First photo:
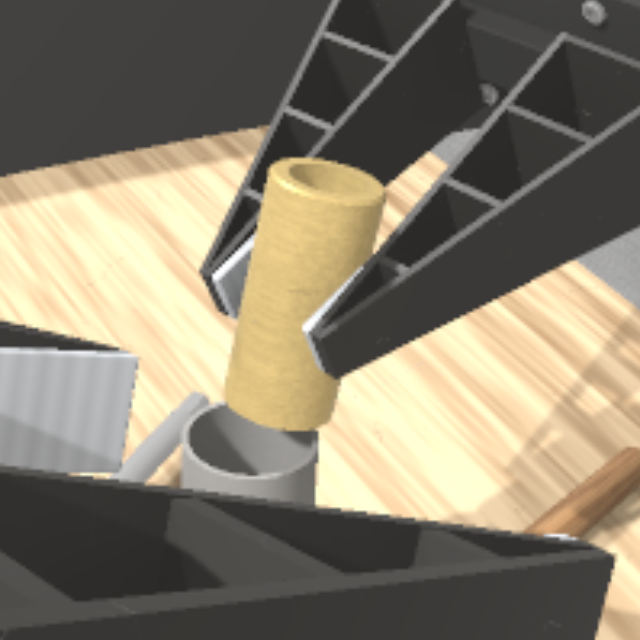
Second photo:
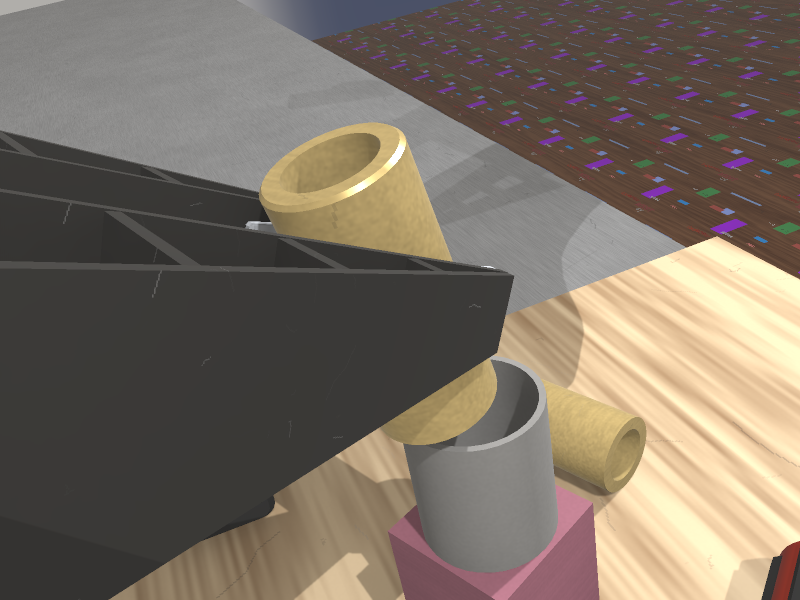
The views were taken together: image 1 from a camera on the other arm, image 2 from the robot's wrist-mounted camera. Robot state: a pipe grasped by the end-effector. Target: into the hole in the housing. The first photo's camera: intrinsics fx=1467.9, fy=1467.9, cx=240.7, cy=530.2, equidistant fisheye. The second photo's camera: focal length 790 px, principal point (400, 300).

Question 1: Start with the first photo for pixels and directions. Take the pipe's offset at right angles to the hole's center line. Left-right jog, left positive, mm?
5.1 mm
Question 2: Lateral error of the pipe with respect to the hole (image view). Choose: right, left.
Right
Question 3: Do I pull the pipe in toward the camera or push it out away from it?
Pull it in toward the camera, 4.8 mm.
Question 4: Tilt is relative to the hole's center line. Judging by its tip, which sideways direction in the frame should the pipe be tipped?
Right
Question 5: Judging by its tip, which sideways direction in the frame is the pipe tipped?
Left
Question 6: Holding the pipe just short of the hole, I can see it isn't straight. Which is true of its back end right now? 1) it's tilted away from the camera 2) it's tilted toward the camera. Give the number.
1
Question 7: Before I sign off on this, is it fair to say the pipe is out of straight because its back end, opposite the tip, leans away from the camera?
Yes
